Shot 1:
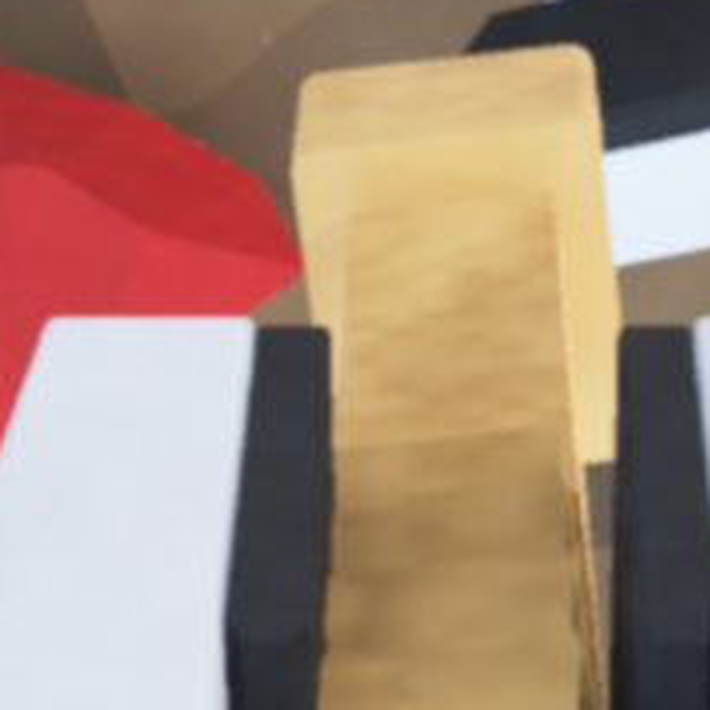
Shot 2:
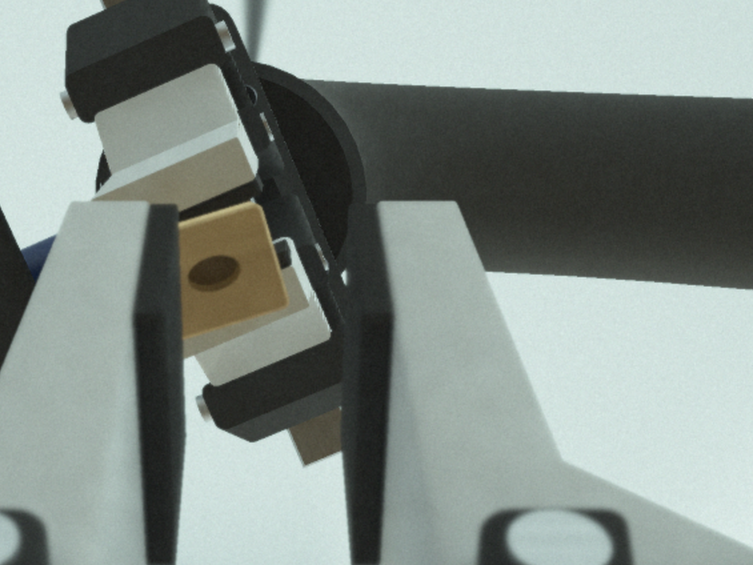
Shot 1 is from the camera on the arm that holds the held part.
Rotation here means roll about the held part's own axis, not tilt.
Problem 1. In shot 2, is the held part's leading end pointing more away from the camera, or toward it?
Toward
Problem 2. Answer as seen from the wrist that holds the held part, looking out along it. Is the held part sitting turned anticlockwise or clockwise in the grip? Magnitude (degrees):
Anticlockwise, 7°
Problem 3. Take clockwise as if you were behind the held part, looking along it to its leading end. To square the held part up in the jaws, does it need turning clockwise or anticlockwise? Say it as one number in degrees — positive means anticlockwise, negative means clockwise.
-7
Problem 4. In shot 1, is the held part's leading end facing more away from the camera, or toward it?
Away
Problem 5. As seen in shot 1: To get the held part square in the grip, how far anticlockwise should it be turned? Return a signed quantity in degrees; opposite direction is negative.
-7
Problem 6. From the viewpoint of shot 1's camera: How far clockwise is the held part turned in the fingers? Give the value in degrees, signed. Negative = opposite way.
-7
